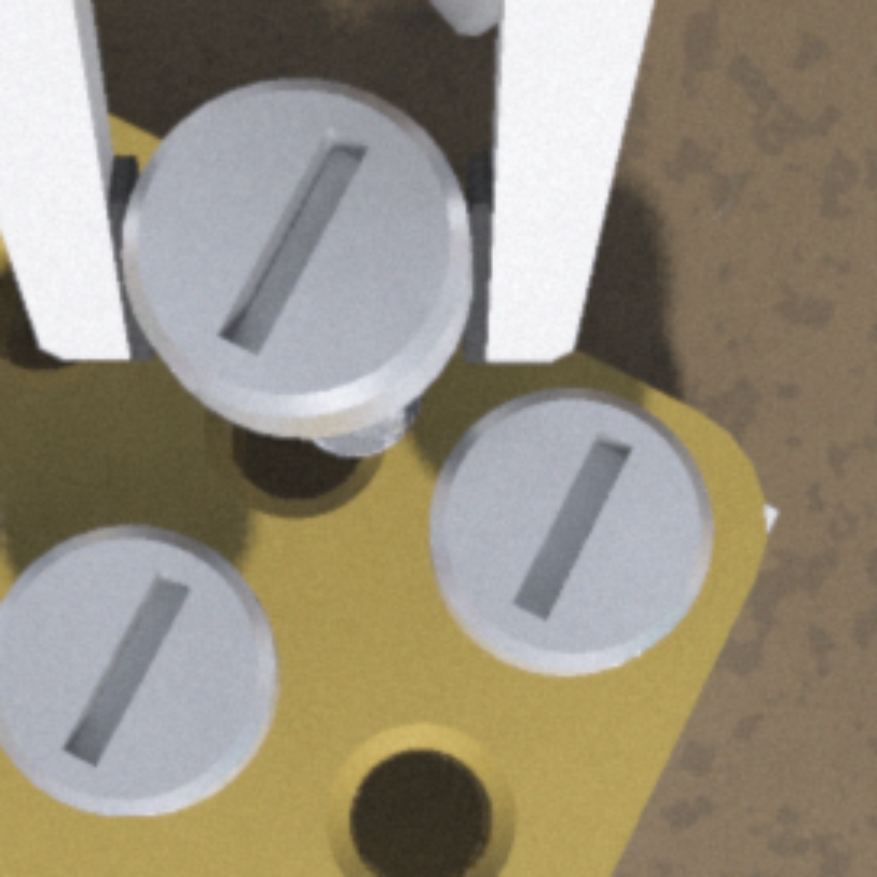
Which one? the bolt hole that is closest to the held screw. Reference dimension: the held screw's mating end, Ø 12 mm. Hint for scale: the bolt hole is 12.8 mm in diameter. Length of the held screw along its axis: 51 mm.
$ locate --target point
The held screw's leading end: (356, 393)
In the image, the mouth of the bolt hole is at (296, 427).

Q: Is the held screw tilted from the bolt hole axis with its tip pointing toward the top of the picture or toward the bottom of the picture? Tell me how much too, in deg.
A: 0°
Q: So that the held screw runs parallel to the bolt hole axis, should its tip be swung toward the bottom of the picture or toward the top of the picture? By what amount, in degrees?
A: 0°
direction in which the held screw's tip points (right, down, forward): [0.01, 0.16, 0.99]
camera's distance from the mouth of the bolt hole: 19.1 cm
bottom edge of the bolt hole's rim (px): (295, 497)
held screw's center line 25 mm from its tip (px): (330, 329)
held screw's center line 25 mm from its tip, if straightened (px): (349, 329)
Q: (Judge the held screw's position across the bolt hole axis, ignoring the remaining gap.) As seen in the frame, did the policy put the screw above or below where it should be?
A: Above
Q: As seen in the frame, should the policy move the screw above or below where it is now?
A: Below
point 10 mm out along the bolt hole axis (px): (290, 405)
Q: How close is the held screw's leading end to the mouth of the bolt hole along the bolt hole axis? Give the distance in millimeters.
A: Hard to tell from nearly end-on: about 0 to 15 mm. A side view would settle it.
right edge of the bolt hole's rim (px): (367, 427)
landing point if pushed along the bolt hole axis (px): (357, 401)
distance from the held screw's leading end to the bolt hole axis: 6.0 mm
